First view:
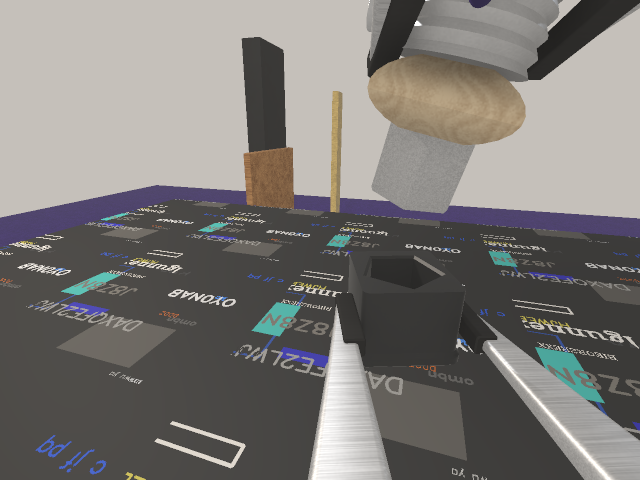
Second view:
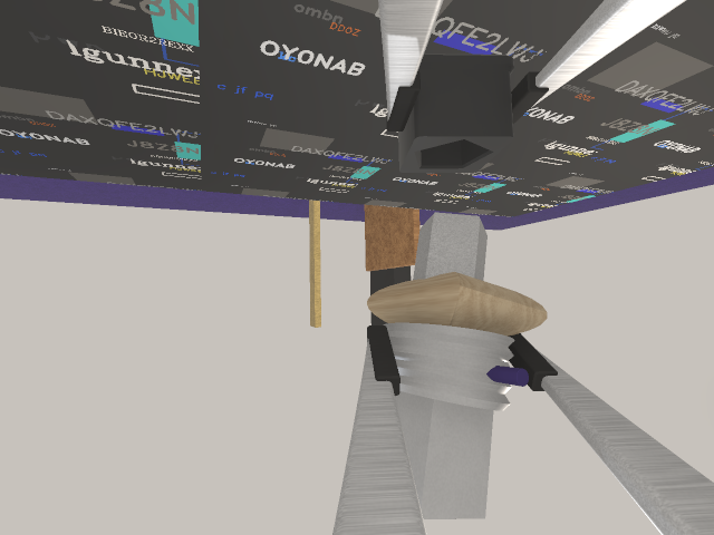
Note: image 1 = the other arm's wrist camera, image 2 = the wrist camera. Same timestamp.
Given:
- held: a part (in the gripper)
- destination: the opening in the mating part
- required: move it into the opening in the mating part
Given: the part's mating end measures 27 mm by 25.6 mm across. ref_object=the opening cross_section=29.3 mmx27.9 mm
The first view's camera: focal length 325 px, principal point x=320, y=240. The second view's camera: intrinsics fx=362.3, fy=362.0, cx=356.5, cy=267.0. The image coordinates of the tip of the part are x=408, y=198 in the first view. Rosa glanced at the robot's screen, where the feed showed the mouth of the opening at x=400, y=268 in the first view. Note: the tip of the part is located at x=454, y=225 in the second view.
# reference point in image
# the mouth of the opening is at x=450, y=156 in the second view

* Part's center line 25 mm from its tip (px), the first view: x=434, y=127
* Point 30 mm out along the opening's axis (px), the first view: x=408, y=193
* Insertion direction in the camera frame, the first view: [-0.01, 0.94, 0.34]
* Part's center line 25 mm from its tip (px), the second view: x=447, y=285
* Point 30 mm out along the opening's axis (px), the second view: x=453, y=229
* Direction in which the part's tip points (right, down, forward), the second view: [0.17, -0.95, 0.24]
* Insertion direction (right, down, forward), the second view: [-0.02, -1.00, 0.08]
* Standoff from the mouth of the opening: 28.4 mm
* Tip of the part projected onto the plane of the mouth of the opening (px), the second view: x=451, y=156
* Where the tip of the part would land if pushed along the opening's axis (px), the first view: x=401, y=269
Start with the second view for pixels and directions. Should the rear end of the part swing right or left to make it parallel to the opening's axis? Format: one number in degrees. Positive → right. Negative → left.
8
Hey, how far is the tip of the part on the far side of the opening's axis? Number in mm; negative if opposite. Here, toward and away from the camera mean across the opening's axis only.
-0.8
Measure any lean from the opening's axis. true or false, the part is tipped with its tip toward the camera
false
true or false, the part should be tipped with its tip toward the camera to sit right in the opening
true
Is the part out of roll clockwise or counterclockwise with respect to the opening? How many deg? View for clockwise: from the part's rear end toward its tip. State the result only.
22° clockwise
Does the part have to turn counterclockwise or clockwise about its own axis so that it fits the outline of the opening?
Counterclockwise
